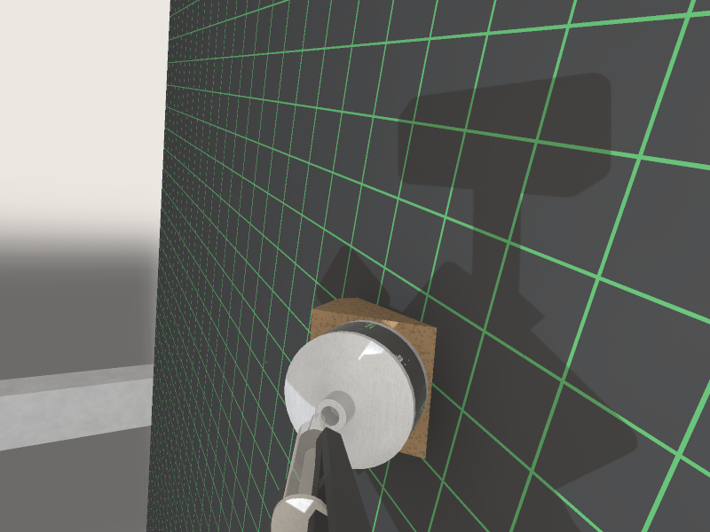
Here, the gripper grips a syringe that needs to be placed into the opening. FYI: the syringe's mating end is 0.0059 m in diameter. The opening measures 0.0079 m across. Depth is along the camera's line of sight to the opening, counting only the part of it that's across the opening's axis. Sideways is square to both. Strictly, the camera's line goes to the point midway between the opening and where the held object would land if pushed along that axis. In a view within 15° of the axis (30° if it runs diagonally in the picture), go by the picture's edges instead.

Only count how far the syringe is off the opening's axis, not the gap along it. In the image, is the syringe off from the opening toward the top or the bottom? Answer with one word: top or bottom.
top

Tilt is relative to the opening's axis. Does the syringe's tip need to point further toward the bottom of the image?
Yes

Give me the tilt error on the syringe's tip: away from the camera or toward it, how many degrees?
Away from the camera, 12.8°

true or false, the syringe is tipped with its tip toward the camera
false

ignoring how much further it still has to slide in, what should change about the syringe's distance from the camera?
make it farther

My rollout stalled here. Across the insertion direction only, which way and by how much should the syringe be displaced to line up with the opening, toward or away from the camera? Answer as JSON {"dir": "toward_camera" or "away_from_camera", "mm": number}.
{"dir": "away_from_camera", "mm": 3.2}

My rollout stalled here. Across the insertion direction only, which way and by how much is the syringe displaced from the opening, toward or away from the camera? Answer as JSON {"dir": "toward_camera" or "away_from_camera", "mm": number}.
{"dir": "toward_camera", "mm": 3.2}
